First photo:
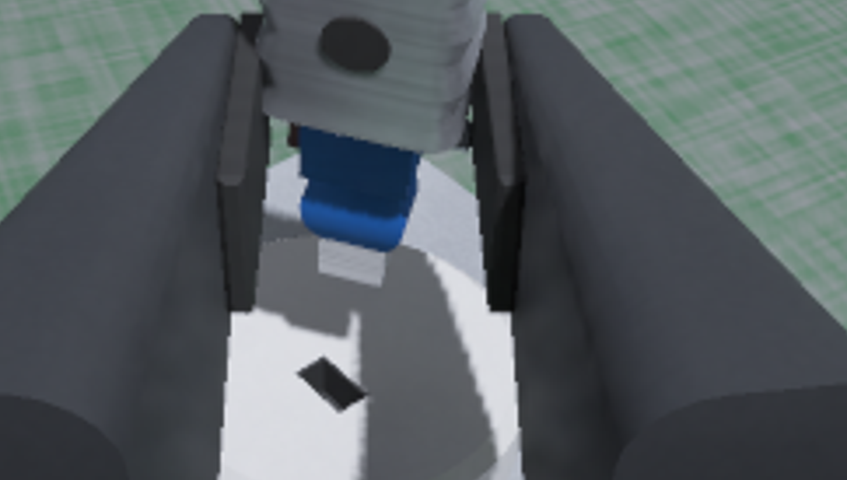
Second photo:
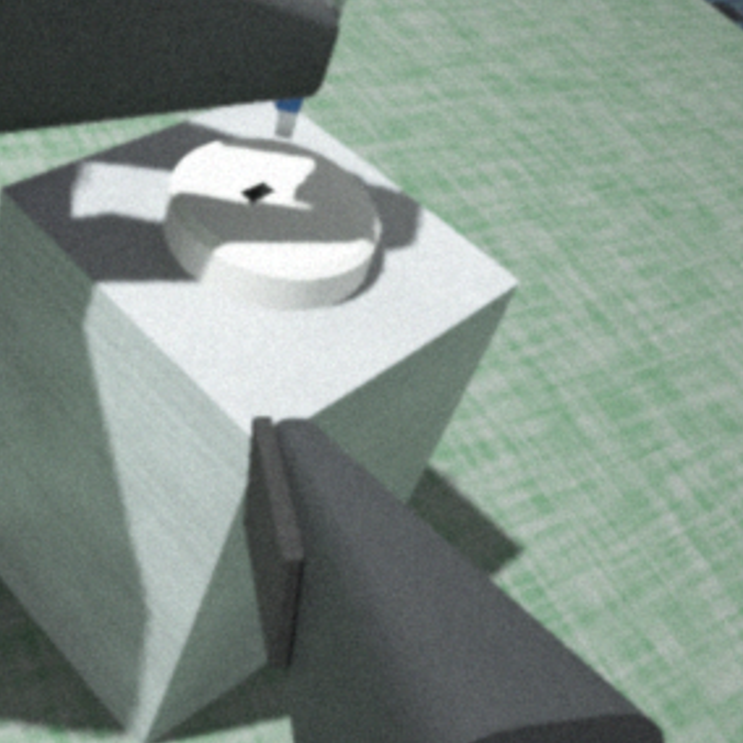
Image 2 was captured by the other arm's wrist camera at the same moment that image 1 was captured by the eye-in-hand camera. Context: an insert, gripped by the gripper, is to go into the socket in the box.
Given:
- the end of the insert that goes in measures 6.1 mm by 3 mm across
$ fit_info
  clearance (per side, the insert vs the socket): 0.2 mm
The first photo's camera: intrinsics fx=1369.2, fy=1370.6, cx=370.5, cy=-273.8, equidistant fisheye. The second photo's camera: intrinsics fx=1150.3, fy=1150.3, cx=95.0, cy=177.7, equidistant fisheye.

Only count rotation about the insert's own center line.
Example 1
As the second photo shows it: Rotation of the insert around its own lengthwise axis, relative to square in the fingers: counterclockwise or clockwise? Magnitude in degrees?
15 degrees clockwise

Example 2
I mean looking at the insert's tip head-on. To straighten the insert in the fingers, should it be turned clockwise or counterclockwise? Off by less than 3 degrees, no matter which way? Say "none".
clockwise

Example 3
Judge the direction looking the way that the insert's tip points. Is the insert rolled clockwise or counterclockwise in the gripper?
clockwise
